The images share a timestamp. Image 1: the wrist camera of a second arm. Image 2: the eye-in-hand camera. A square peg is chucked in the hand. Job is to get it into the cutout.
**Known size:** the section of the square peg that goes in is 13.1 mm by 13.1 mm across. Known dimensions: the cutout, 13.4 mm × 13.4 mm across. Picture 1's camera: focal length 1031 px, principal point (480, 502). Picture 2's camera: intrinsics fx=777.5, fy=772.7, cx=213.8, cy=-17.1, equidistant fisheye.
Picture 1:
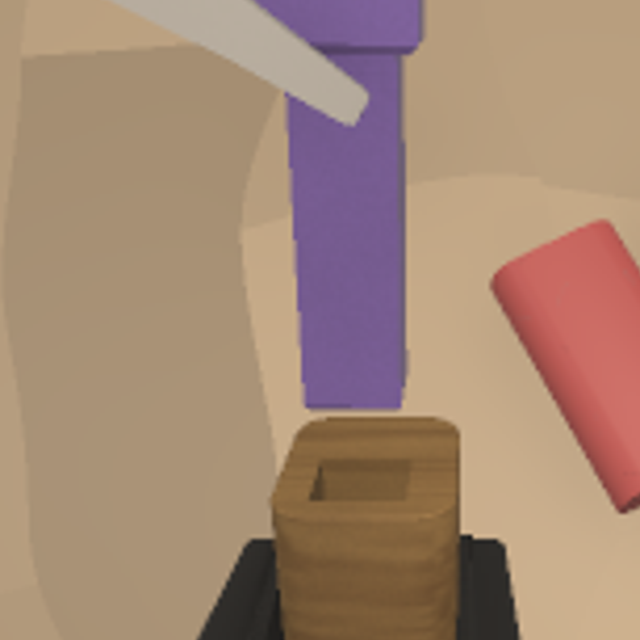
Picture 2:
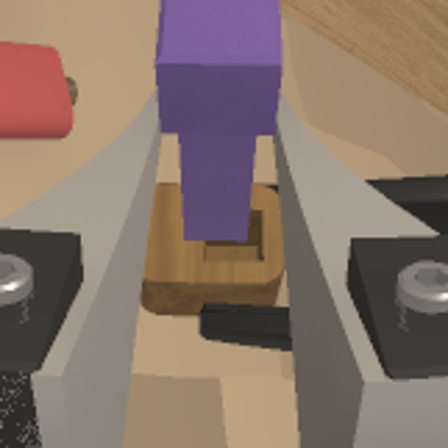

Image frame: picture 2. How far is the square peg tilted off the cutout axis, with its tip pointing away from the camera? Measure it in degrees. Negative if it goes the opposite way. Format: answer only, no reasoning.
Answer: -1.3

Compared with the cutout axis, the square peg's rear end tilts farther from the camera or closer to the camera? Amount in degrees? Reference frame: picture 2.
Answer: Farther, 1.3°

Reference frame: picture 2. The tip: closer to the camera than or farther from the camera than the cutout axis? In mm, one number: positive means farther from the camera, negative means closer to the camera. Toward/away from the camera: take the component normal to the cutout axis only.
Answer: -0.7

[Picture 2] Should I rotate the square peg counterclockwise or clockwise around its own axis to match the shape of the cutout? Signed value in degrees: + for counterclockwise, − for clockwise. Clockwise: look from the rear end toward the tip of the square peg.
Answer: 0.0

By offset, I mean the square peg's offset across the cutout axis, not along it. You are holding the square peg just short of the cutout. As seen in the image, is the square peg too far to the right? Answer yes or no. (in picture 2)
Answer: No

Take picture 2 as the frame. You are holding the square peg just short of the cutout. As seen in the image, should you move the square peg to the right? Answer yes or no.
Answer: Yes

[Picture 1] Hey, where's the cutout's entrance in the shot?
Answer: (362, 478)

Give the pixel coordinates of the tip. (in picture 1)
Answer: (357, 395)

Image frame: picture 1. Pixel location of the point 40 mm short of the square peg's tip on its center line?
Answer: (347, 88)

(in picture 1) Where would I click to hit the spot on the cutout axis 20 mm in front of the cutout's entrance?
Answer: (354, 342)

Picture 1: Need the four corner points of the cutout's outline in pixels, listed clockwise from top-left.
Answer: (321, 458), (412, 458), (406, 500), (308, 500)

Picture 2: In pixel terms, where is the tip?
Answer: (216, 215)

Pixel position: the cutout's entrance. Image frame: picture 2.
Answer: (233, 234)

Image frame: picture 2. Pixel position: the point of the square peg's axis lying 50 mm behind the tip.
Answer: (218, 72)

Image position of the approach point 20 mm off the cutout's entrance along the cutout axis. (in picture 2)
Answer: (237, 194)

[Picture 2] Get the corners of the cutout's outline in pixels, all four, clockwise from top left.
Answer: (204, 208), (262, 209), (263, 261), (203, 260)

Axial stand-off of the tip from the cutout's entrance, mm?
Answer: 10.9 mm

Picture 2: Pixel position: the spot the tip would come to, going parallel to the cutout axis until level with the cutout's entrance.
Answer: (215, 236)

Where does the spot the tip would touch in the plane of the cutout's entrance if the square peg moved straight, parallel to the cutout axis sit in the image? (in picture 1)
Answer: (361, 465)
